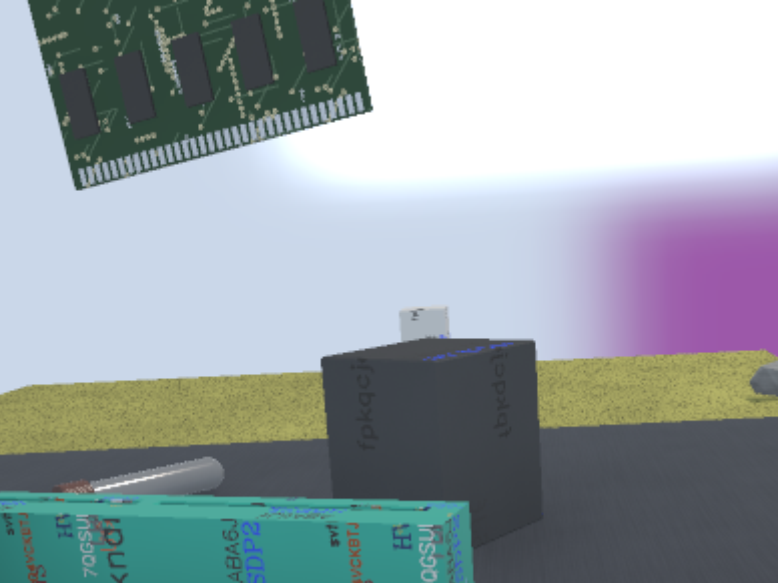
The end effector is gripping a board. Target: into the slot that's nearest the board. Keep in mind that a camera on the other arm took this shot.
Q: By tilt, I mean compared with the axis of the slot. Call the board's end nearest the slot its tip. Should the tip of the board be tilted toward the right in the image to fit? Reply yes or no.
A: no

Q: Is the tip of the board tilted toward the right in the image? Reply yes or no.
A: yes

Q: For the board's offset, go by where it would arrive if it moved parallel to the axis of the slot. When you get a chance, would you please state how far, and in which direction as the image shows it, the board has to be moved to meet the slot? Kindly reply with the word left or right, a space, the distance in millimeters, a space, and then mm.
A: right 7 mm

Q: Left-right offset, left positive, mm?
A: 7 mm

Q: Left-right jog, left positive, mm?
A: -7 mm

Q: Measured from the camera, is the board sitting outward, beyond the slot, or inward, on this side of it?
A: Inward

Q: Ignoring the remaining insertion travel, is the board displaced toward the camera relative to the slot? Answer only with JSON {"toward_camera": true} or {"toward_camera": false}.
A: {"toward_camera": true}

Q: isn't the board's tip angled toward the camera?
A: yes
